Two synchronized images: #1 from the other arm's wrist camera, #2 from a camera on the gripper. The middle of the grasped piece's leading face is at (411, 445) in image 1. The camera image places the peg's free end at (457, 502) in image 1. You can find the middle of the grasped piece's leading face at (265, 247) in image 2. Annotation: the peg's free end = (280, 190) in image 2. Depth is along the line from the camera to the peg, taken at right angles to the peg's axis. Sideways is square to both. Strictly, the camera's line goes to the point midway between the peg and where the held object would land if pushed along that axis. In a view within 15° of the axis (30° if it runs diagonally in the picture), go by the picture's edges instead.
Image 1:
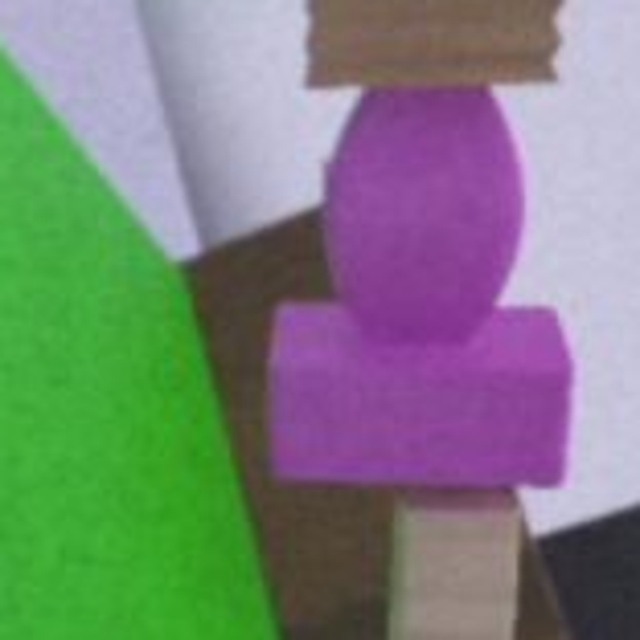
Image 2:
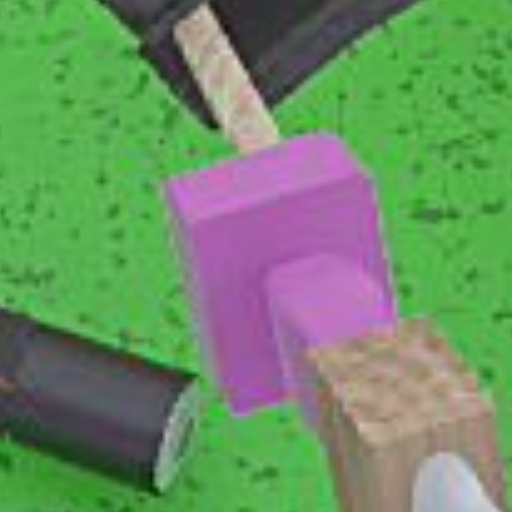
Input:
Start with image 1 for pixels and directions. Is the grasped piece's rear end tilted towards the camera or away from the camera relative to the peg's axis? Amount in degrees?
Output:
5° towards
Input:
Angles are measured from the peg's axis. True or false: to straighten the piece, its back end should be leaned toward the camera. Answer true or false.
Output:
false
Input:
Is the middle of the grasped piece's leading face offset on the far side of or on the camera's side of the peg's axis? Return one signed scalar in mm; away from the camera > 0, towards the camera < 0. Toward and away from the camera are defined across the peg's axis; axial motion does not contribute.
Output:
2.6
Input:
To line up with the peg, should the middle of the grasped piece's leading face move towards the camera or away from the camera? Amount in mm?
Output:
2.6 mm towards
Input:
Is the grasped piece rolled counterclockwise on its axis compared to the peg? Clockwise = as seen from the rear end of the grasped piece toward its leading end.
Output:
no
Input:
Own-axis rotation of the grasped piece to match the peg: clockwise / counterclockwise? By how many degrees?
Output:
9° counterclockwise
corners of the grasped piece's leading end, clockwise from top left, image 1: (276, 406), (547, 413), (568, 491), (266, 480)
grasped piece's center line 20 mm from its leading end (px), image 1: (423, 174)
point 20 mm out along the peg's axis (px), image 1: (471, 223)
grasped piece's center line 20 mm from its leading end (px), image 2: (349, 368)
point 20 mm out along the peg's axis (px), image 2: (343, 310)
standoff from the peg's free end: 3.3 mm
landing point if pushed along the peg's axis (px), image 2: (256, 229)
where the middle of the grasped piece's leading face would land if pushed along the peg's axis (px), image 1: (409, 489)
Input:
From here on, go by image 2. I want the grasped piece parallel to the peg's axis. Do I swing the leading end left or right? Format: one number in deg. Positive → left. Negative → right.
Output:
-5
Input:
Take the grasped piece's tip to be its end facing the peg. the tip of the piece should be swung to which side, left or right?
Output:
right
